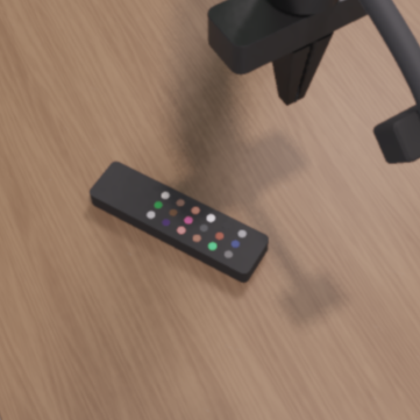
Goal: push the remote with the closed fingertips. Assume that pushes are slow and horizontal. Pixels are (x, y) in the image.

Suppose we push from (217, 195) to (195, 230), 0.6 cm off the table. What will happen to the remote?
It slides, and turns clockwise by about 20° (seen from above).
